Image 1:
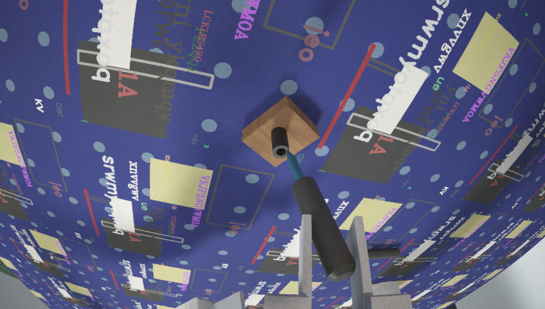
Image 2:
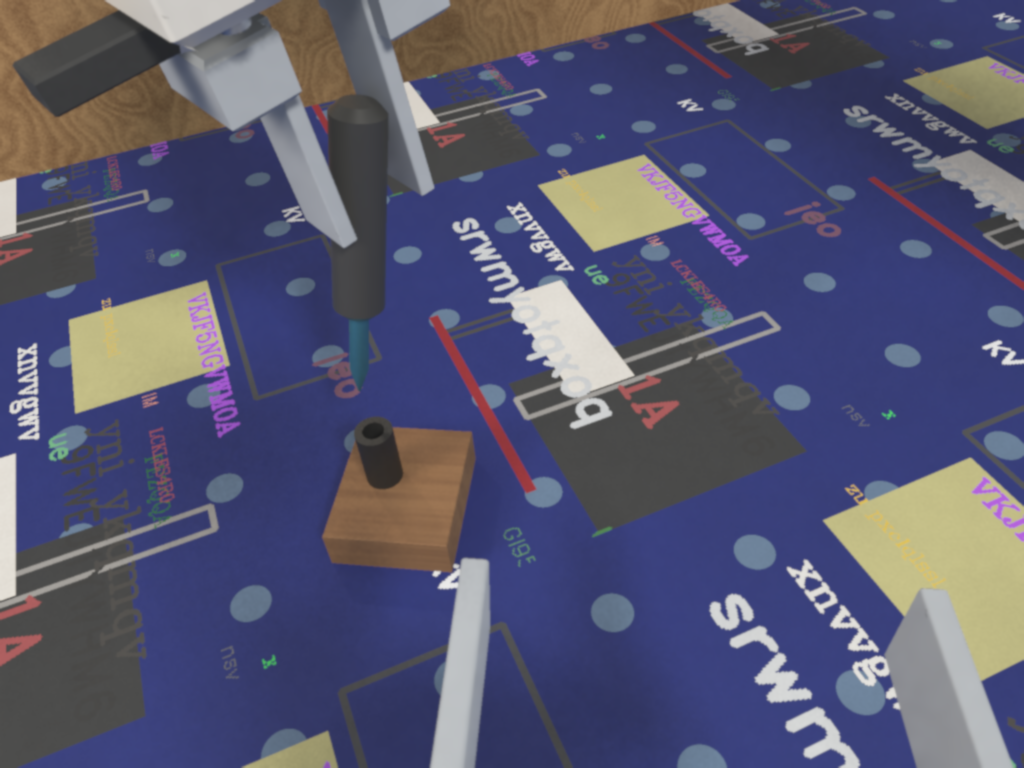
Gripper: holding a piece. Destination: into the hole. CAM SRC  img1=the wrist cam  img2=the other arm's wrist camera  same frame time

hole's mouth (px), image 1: (281, 152)
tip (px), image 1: (287, 150)
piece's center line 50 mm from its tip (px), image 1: (324, 232)
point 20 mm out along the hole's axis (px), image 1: (284, 178)
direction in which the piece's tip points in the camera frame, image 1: [-0.26, -0.65, 0.71]
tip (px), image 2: (359, 390)
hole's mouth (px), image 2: (373, 430)
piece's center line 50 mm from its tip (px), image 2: (358, 199)
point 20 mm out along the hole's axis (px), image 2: (357, 371)
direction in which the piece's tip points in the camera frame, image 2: [-0.11, 0.78, 0.62]
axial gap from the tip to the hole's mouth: 6.9 mm
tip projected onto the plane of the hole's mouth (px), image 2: (364, 410)
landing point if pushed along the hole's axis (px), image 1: (285, 141)

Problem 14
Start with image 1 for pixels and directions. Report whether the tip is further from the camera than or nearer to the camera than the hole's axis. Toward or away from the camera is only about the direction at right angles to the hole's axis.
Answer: nearer

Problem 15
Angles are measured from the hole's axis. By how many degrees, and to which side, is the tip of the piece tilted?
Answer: 12° to the left

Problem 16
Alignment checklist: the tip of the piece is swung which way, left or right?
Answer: left

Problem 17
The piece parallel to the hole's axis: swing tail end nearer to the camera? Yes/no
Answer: yes

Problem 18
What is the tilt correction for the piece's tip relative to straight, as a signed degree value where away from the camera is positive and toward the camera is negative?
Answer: +3°
